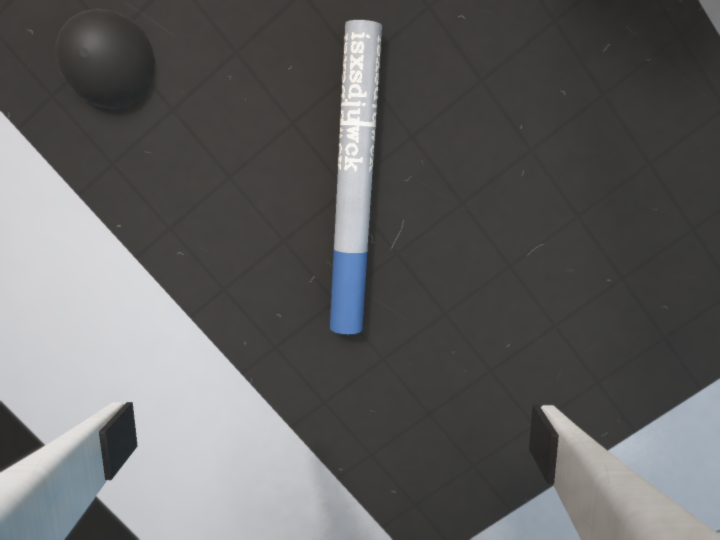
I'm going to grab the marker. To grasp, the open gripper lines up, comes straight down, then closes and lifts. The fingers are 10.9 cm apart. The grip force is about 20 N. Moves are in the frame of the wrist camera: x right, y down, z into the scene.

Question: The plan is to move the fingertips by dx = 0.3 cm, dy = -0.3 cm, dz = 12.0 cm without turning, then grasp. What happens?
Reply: The fingers miss it, and close on air.
